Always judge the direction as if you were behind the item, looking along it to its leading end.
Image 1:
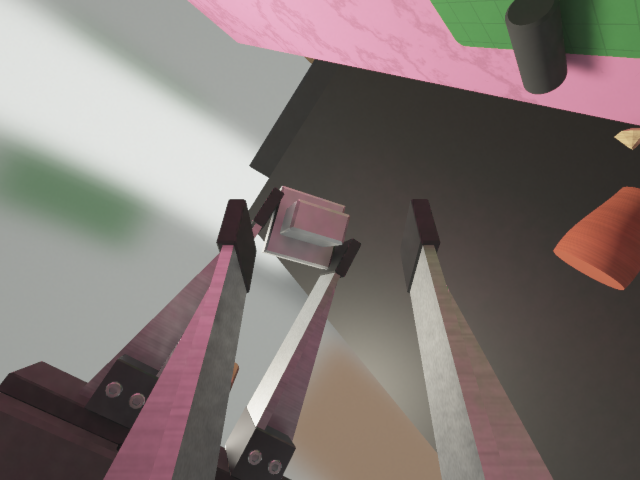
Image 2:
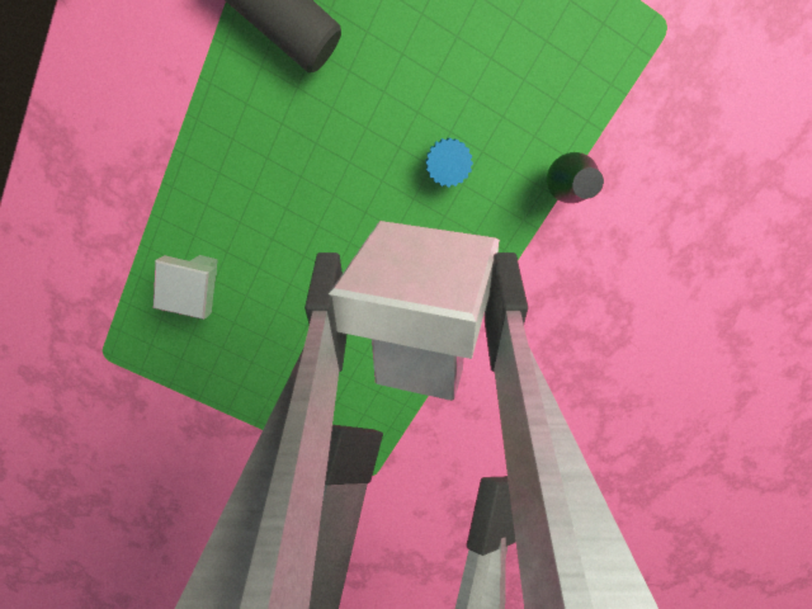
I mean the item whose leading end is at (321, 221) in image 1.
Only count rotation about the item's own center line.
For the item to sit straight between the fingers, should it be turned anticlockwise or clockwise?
anticlockwise
